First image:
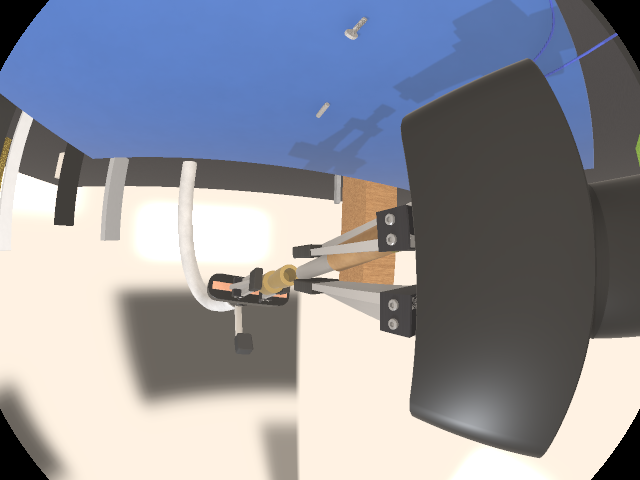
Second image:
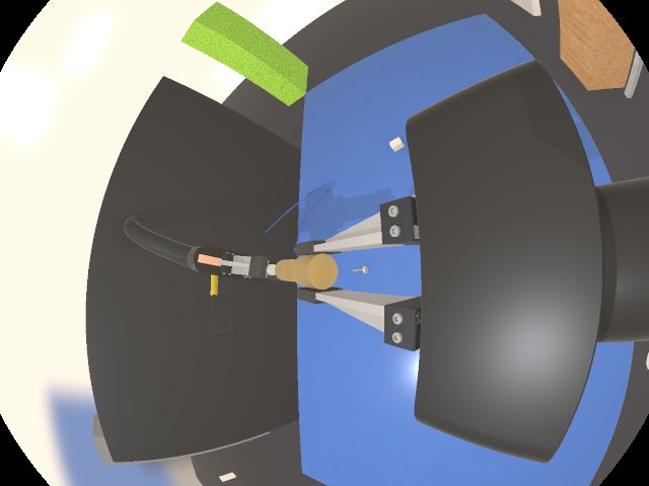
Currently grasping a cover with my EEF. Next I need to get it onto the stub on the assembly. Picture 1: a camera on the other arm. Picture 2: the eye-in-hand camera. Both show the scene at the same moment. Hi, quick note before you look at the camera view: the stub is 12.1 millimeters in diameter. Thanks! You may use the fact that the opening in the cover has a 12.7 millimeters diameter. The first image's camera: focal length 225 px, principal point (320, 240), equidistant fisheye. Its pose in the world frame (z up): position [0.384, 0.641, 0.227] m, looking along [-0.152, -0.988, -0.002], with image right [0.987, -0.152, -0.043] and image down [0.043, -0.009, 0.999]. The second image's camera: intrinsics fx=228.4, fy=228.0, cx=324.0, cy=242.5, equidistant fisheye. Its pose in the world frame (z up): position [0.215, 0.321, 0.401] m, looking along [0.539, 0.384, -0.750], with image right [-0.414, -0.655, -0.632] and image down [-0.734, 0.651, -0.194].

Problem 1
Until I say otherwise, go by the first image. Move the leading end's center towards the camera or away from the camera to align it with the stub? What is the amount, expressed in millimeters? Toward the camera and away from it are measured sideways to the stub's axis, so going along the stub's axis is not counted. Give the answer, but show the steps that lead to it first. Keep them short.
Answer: The first image: leading end at (290, 274), stub at (302, 273)
The second image: leading end at (284, 270), stub at (272, 269)
Let g be the gap along the axis, d the offset away from the first image's camera, and s the offset downward in the first image
s ≈ -2.7 mm
In the first image it looks 10.8 mm out along the axis: 0.47 g - 0.88 d - 0.01 s = 10.8
In the second image it looks 11.0 mm out along the axis: 0.32 g + 0.37 d - 0.87 s = 11.0
Solving: g = 25.5 mm, d = 1.4 mm
Answer: Towards, 1.4 mm
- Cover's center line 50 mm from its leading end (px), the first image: (272, 282)
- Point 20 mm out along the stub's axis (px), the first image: (292, 277)
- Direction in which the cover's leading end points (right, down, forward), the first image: [0.50, -0.30, -0.81]
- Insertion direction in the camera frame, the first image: [0.50, -0.30, -0.81]
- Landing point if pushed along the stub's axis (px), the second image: (275, 269)
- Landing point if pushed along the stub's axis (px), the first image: (302, 269)
